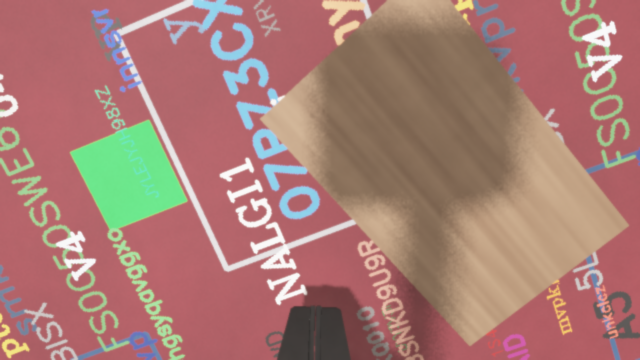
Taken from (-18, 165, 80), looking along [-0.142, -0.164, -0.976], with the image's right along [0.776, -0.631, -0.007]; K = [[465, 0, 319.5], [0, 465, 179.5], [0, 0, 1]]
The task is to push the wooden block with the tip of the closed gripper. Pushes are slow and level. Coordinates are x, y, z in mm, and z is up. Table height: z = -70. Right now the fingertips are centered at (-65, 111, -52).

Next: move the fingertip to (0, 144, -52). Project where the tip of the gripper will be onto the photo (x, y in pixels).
(421, 94)

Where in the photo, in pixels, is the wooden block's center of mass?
(432, 160)

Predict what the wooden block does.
It slides, and turns clockwise by about 25° (seen from above).
